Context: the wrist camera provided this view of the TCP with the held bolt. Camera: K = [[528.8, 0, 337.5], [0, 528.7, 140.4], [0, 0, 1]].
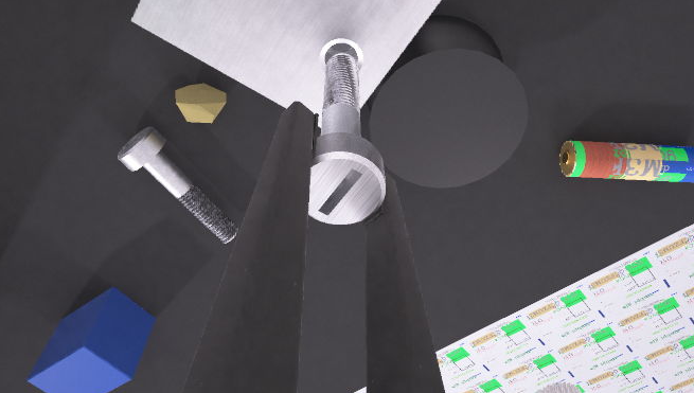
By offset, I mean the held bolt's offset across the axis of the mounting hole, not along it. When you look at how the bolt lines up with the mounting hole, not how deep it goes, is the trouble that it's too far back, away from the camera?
No
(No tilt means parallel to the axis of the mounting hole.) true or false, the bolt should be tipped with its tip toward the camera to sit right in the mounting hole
false
